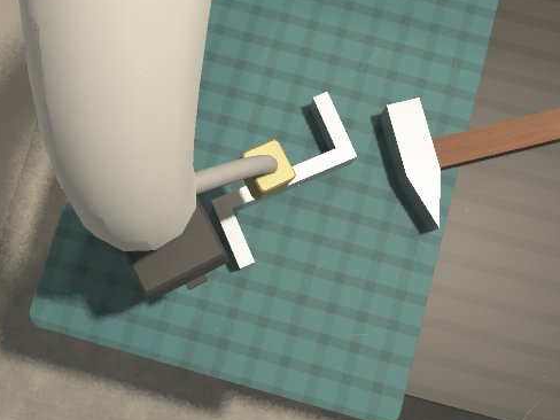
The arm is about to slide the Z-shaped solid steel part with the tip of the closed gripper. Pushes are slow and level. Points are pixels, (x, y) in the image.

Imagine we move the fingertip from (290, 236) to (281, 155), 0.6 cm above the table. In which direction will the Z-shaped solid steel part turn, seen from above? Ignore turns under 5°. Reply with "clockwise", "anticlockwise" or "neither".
neither
